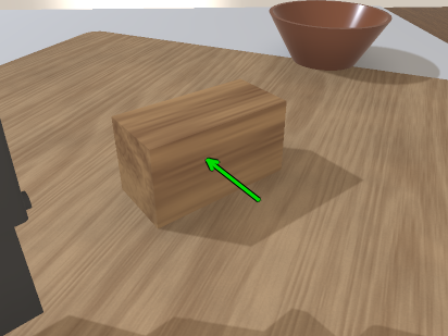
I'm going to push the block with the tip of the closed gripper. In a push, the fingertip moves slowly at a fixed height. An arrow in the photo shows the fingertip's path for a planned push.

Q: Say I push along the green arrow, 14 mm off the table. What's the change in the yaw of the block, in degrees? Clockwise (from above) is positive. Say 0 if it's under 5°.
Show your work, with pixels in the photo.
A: The push goes from (258, 199) to (207, 160).
In the photo, it goes mostly left.
The center of mass is at (203, 145). Projected to the push's height, it's at (204, 157).
The push's line passes through the center of mass.
Pushing left, through the center of mass, slides it with almost no turn.
Answer: 0
